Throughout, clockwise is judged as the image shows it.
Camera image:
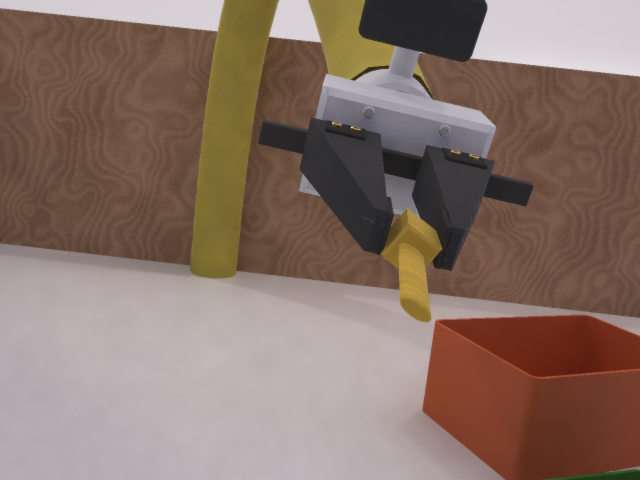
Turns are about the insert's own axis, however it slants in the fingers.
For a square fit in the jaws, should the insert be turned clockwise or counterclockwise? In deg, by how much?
counterclockwise, 24 degrees
